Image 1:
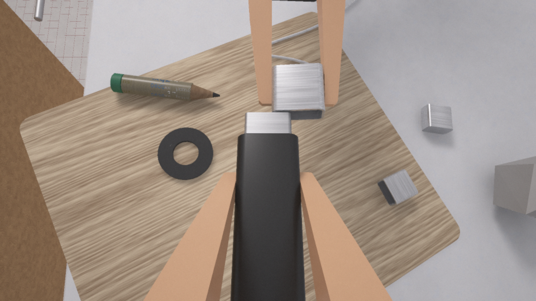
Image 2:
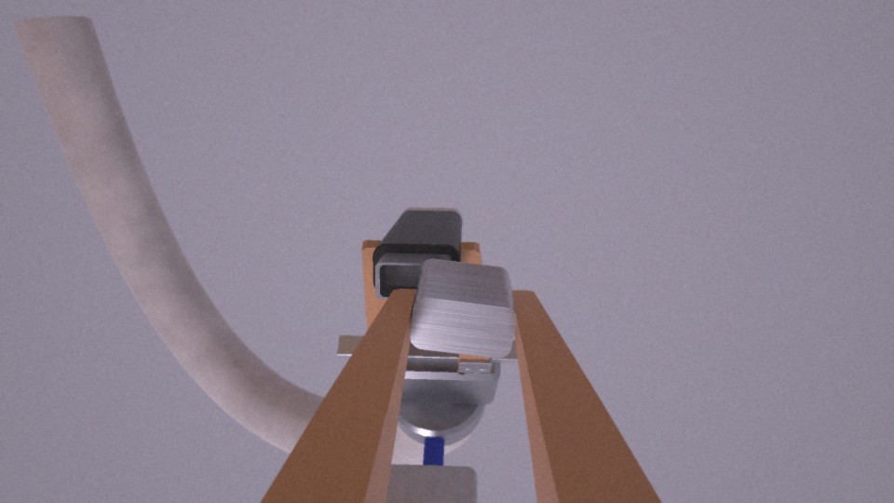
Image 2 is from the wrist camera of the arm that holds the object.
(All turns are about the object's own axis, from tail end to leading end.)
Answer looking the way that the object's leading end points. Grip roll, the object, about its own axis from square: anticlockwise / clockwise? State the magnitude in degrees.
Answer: Clockwise, 7°
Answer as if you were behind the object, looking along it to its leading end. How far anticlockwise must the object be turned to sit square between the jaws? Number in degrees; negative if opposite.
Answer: +7
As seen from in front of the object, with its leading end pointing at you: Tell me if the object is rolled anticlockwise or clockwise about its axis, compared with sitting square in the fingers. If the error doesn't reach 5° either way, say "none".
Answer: Anticlockwise
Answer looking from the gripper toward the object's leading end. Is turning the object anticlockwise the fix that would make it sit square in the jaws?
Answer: Yes
